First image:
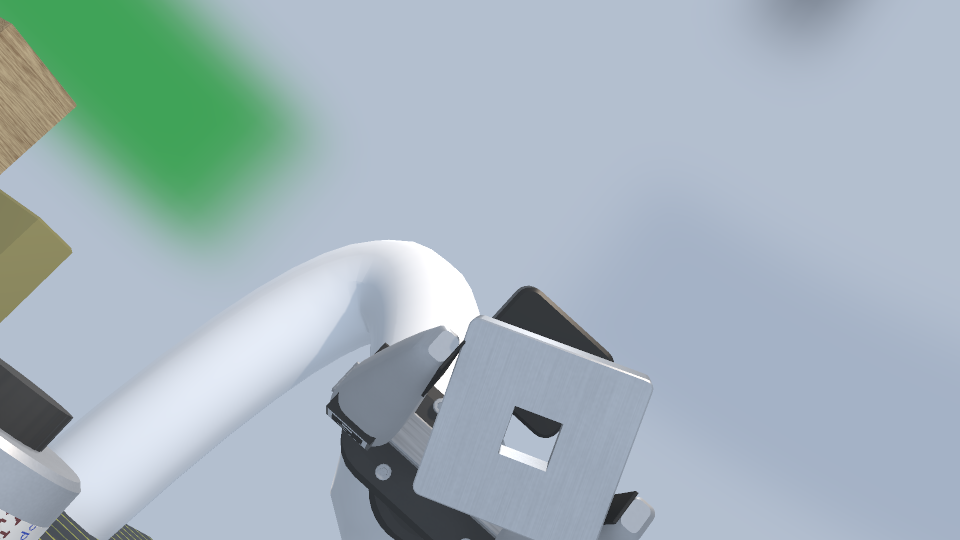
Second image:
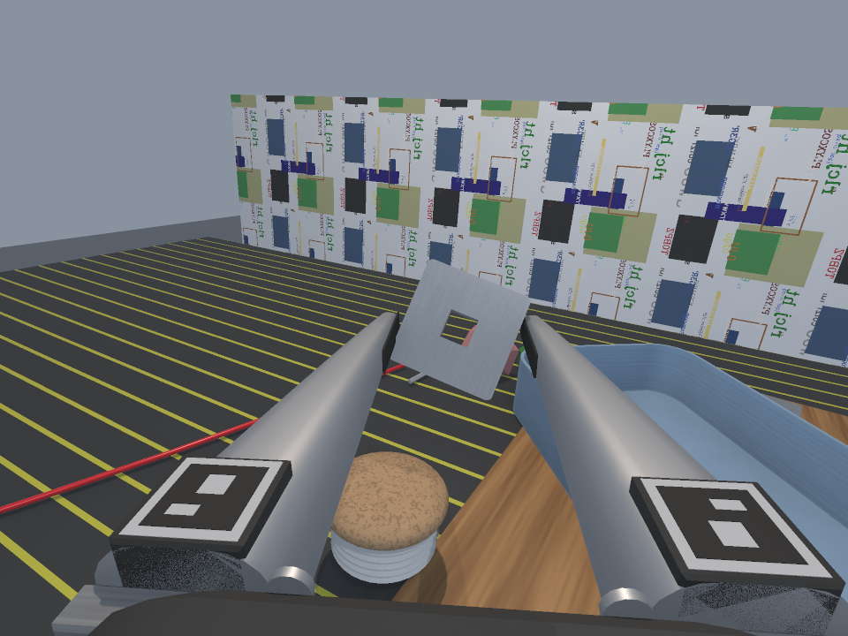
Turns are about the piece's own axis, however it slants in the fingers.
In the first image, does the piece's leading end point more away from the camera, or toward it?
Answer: toward

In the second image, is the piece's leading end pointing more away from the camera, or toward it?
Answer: away

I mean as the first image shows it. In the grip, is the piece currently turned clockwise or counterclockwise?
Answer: counterclockwise
